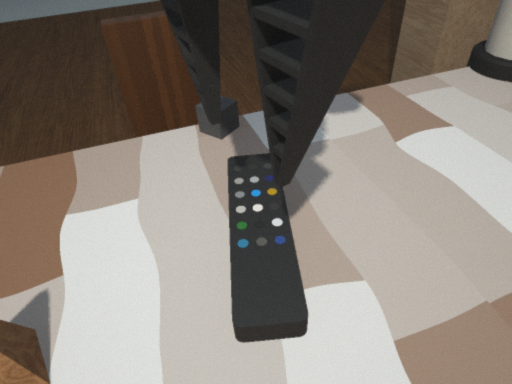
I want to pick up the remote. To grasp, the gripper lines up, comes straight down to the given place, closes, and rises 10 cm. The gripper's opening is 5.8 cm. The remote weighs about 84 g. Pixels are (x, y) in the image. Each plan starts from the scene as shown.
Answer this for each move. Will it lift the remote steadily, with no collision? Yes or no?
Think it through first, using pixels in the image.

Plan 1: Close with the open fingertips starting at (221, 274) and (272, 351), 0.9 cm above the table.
Way in: clear.
The fingers overlap it by 0.8 cm from their tips.
They meet a corner or a slope.
That's too steep for friction to hold.
Answer: No

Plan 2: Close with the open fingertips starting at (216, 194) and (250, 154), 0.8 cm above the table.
Way in: clear.
The fingers overlap it by 0.9 cm from their tips.
They meet a corner or a slope.
That's too steep for friction to hold.
Answer: No

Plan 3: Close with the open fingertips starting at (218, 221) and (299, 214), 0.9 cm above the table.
Way in: clear.
The fingers overlap it by 0.7 cm from their tips.
Width at the pads: 4.0 cm
Once gripped, the pads press on it head-on.
Weight: about 84 g
Center of mass: (259, 228), 0.9 cm horizontally from the middle of where it's gripped
The pads can hold that.
Answer: Yes

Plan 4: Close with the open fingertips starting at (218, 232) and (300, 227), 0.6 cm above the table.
Way in: clear.
The fingers overlap it by 1.1 cm from their tips.
Width at the pads: 4.1 cm
Once gripped, the pads press on it head-on.
Weight: about 84 g
Center of mass: (259, 228), 0.1 cm horizontally from the middle of where it's gripped
The pads can hold that.
Answer: Yes

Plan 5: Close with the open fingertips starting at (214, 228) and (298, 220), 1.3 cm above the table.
Way in: clear.
The fingers overlap it by 0.4 cm from their tips.
Width at the pads: 4.0 cm
Once gripped, the pads press on it head-on.
Weight: about 84 g
Center of mass: (259, 228), 0.1 cm horizontally from the middle of where it's gripped
The pads can hold that.
Answer: Yes
